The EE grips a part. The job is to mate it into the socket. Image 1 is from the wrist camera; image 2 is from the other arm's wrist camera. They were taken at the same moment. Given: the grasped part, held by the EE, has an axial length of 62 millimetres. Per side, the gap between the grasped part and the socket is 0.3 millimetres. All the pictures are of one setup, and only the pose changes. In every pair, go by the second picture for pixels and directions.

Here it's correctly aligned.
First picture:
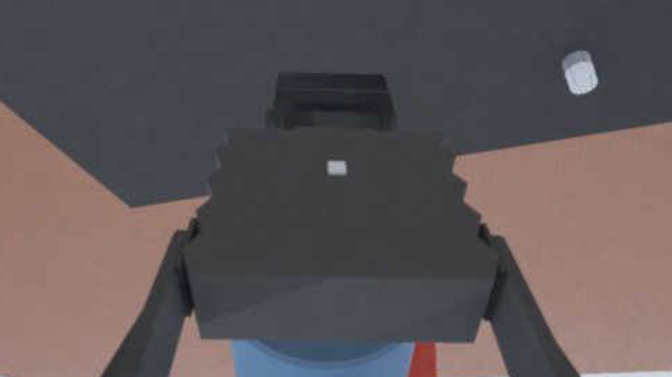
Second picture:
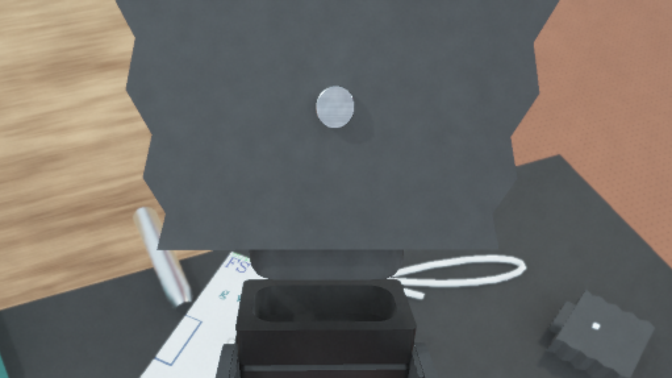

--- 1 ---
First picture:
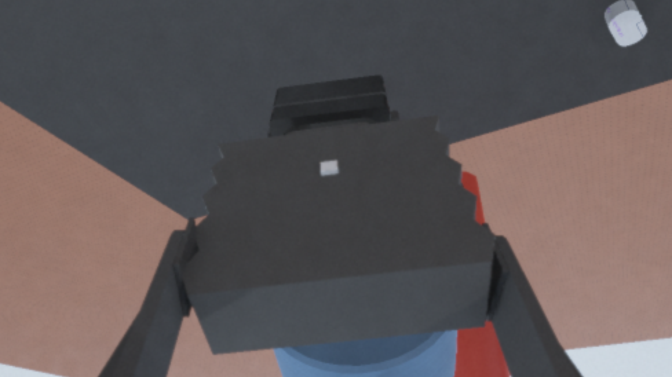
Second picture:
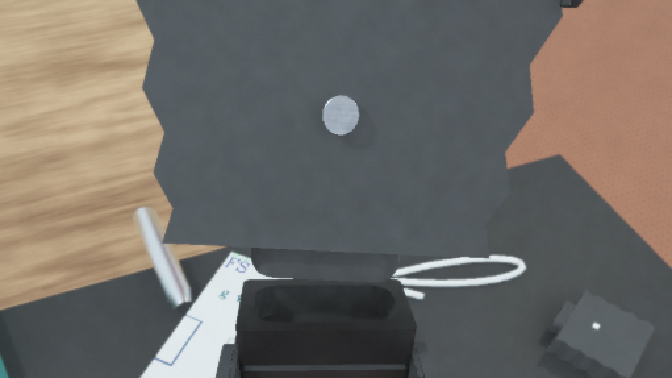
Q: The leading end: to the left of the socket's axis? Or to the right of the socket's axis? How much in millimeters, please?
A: 0.3 mm left

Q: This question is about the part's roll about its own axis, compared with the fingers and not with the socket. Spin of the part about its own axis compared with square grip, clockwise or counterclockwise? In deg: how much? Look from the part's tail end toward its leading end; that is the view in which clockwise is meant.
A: 9° counterclockwise

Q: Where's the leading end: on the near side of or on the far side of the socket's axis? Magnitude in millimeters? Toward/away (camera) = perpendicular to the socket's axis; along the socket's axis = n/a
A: 2.8 mm to the far side
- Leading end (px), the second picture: x=323, y=264

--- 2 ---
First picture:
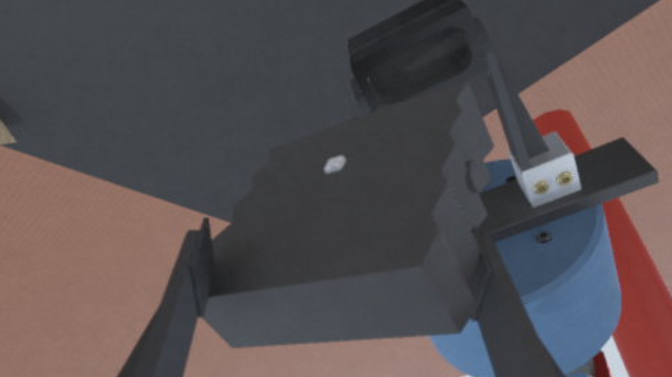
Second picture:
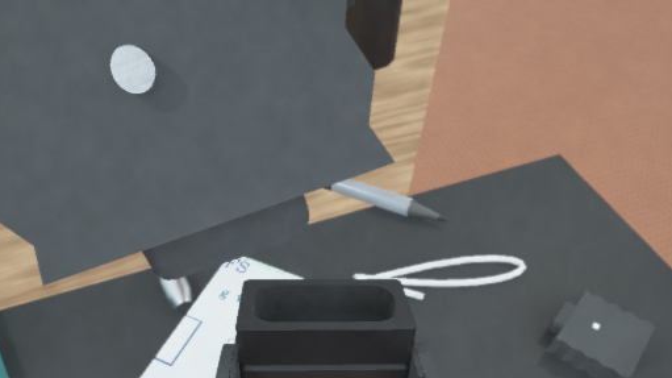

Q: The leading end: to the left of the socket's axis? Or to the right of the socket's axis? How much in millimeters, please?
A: 16.7 mm left

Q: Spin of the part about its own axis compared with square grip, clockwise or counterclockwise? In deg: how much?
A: 33° counterclockwise

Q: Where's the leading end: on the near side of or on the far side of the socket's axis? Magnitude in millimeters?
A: 4.6 mm to the near side
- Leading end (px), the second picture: x=234, y=244

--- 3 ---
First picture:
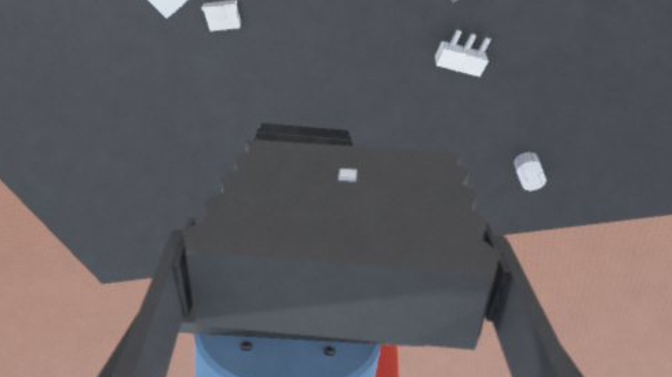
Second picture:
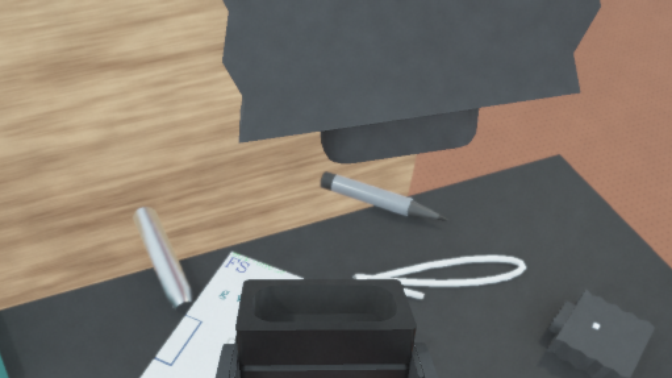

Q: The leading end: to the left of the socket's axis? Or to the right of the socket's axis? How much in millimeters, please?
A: 12.0 mm right

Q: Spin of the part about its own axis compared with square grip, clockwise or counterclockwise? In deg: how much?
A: 0°

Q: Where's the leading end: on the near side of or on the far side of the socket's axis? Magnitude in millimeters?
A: 14.0 mm to the far side
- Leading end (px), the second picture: x=396, y=143

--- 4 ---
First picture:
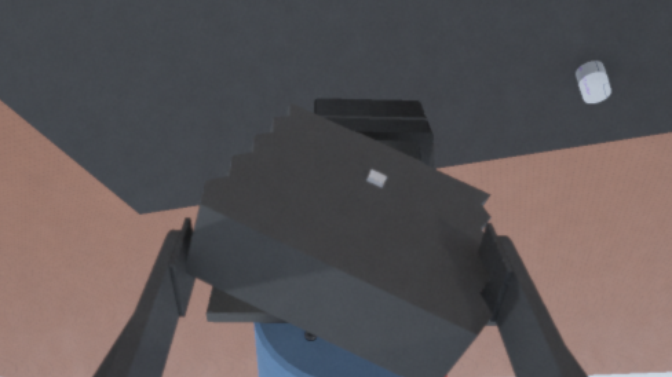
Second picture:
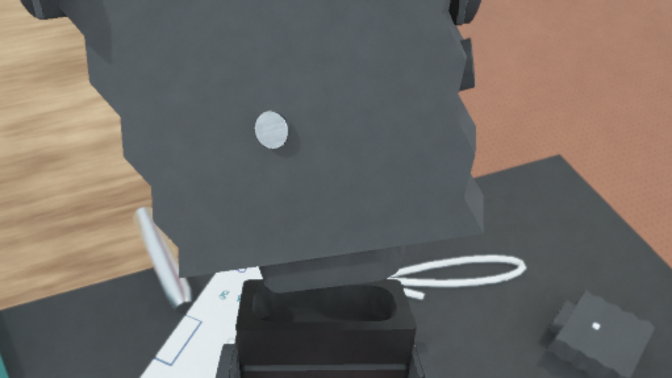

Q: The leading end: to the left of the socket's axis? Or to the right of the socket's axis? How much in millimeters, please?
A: 1.8 mm right

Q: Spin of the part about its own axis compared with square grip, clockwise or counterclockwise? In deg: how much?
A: 18° clockwise

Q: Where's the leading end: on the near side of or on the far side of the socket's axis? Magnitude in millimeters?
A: 2.2 mm to the far side
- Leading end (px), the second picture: x=334, y=272
